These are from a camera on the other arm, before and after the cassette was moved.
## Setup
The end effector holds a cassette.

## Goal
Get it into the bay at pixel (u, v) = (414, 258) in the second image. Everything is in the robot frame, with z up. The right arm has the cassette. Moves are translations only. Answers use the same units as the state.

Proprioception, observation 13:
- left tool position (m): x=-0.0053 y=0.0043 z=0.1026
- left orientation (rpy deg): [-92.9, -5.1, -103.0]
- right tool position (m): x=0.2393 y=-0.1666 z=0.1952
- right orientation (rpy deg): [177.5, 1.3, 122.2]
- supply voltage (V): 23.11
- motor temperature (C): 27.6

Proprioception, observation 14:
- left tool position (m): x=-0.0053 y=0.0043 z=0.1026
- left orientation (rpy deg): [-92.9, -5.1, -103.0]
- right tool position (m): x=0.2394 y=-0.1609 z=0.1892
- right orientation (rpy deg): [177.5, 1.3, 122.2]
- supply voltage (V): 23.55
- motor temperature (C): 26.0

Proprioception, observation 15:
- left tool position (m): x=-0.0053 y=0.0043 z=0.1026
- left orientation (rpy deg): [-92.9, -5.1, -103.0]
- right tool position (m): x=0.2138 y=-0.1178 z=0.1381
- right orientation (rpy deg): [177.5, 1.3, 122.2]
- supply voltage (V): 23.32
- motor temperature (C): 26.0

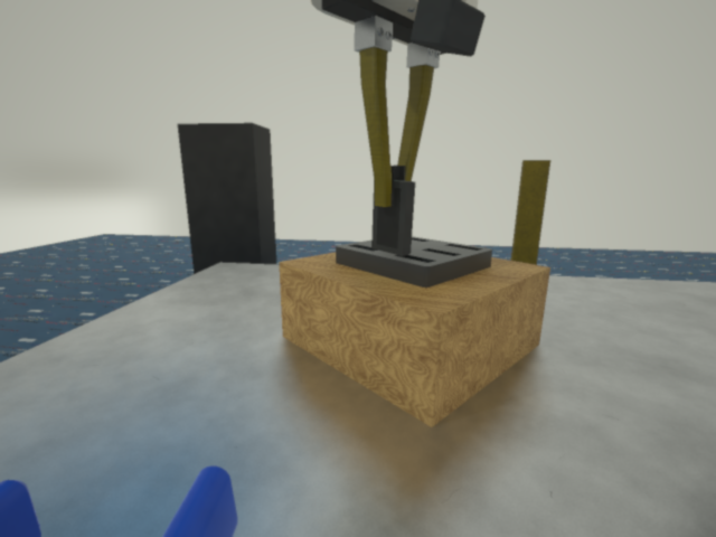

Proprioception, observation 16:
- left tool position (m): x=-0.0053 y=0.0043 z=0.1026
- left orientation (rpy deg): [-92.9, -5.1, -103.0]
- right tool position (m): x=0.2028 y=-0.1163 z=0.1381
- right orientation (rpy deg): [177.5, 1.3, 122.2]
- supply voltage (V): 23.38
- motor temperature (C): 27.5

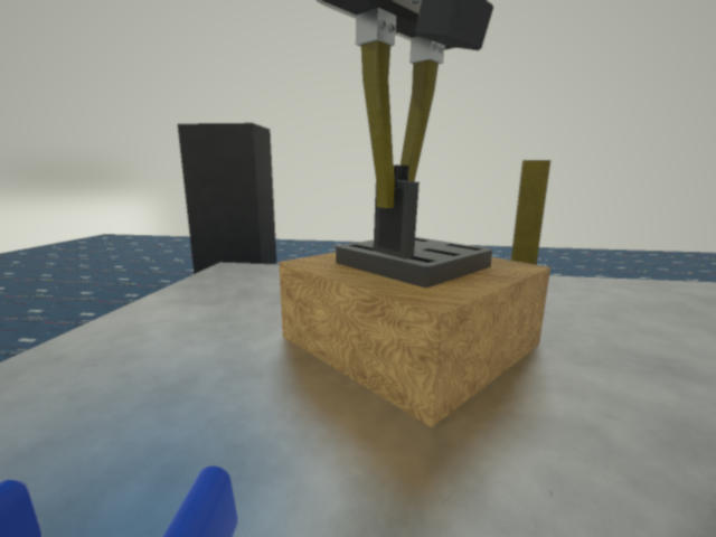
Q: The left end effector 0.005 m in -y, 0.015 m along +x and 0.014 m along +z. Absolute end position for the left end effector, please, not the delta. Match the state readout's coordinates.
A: x=0.0097 y=-0.0007 z=0.1166
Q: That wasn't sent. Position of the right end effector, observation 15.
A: x=0.2138 y=-0.1178 z=0.1381
